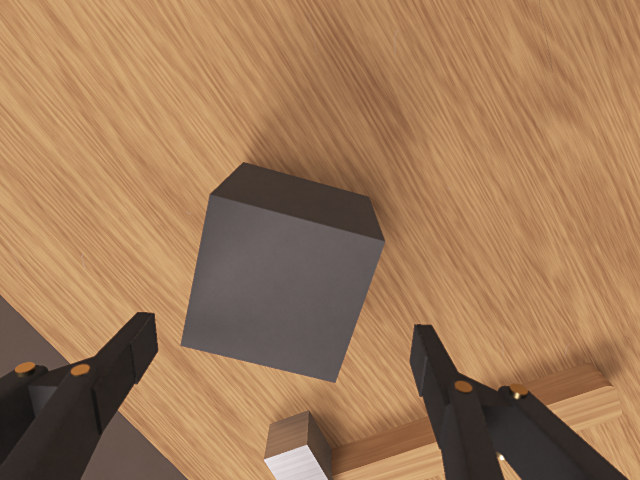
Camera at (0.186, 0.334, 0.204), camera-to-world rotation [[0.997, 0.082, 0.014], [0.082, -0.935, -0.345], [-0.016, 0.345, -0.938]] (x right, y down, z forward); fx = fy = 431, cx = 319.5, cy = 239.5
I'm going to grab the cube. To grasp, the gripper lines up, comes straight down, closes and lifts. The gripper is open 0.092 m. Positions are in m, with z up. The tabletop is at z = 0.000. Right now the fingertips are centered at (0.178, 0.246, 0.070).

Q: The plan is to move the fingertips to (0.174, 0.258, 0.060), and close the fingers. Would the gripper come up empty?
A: No

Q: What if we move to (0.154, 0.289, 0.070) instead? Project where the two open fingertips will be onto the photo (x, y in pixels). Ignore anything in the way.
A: (76, 211) and (358, 224)

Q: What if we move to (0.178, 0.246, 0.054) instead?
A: (172, 308) and (403, 318)

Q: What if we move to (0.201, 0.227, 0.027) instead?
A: (242, 319) and (437, 328)

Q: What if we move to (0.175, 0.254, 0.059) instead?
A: (158, 297) and (401, 307)

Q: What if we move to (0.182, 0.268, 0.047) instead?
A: (186, 253) and (420, 263)

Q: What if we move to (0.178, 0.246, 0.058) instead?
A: (168, 314) and (405, 324)
